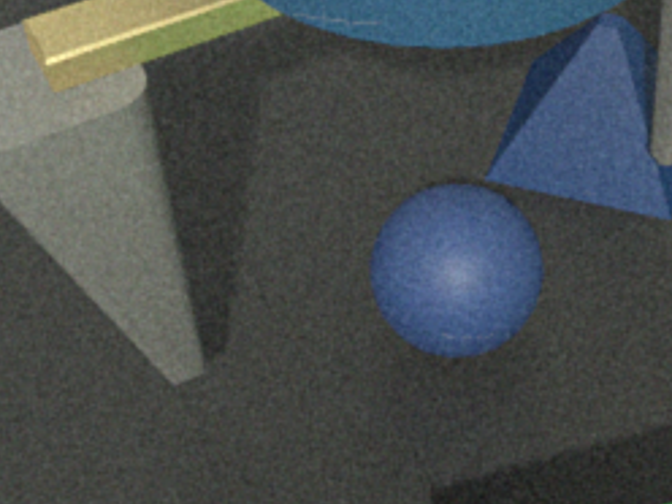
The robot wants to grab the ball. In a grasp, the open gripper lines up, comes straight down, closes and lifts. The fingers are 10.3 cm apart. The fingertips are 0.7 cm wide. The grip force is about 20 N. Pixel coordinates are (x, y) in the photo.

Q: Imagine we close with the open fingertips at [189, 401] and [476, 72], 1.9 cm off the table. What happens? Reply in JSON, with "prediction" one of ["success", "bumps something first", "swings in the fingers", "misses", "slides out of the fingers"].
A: {"prediction": "misses"}
